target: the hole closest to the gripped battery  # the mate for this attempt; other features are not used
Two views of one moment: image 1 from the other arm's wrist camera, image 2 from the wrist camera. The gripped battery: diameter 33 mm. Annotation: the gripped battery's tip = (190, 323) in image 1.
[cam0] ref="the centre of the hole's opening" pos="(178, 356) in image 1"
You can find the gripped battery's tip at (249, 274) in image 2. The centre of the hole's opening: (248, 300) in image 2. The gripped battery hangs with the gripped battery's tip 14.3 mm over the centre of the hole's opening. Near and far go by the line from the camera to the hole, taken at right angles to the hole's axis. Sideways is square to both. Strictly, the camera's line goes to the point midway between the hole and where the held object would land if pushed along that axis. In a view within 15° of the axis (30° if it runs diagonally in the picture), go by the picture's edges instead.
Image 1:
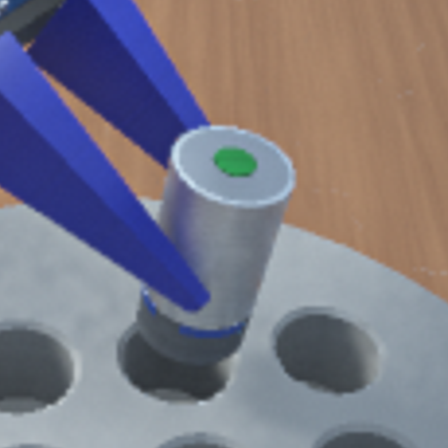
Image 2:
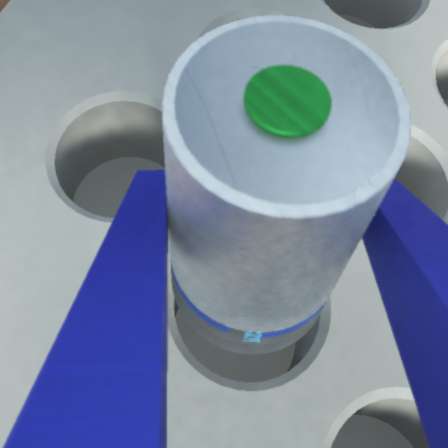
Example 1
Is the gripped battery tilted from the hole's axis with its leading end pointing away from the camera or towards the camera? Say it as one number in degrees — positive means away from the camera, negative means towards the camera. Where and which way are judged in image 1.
0.2

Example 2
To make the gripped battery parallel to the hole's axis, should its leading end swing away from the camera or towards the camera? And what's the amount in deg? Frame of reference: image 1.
Towards, 0.2°

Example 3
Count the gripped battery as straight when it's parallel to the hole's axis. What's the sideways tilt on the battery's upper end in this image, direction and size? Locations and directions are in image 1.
Right, 4.4°

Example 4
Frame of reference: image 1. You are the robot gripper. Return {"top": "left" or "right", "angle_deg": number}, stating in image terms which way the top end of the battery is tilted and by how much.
{"top": "right", "angle_deg": 4.4}

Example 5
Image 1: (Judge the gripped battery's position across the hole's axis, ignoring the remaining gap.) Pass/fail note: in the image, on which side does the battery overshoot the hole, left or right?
Right

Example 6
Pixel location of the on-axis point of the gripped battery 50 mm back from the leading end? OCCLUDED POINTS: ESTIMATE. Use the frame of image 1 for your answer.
(225, 195)

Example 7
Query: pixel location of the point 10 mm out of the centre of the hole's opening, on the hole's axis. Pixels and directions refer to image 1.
(181, 334)

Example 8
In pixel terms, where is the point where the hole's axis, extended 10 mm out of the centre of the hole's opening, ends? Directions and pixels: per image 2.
(253, 288)

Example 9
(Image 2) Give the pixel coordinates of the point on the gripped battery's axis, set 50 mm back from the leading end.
(276, 147)

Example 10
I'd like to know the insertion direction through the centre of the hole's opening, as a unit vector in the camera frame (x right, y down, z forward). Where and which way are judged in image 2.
[-0.07, 0.52, 0.85]

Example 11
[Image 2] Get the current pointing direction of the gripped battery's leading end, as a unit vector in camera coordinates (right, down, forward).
[-0.04, 0.58, 0.81]

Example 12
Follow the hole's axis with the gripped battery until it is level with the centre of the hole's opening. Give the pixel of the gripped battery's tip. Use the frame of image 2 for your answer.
(242, 293)

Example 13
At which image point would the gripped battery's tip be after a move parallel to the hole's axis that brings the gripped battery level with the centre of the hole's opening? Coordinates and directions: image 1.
(185, 356)

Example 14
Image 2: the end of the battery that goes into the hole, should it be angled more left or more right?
left

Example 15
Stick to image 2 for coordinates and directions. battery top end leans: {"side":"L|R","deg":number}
{"side":"L","deg":3.1}
